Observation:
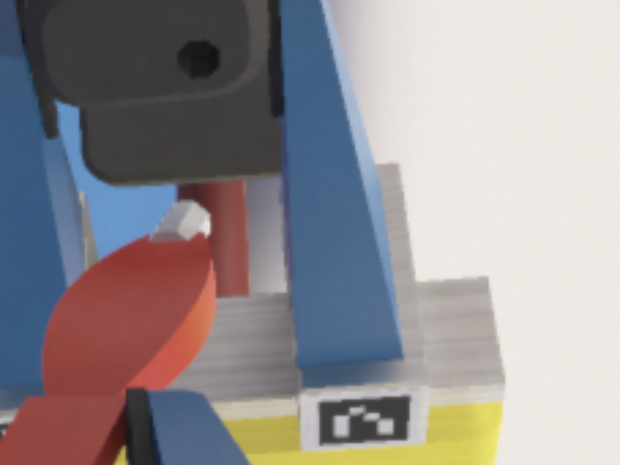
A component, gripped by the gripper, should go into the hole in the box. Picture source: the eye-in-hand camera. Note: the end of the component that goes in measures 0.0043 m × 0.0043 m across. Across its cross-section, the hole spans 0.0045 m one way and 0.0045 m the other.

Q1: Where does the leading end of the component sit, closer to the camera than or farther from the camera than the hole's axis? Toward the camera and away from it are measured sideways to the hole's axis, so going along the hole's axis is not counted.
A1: Farther
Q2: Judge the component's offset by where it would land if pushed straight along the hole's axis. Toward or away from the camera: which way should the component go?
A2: Toward the camera
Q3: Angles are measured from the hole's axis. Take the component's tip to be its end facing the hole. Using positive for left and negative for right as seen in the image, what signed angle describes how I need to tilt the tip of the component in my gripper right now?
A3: 12°
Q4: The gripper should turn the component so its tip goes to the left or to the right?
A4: So the tip goes to the left.
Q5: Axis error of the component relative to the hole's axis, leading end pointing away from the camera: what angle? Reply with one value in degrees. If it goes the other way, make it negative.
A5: 14
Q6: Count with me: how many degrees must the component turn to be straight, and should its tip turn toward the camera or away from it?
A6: 14 degrees, toward the camera.
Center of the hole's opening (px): [198, 59]
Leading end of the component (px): [187, 222]
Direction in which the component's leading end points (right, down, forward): [0.31, -0.43, 0.85]
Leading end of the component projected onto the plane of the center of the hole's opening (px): [183, 69]
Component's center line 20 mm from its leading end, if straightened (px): [191, 360]
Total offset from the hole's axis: 2.0 mm
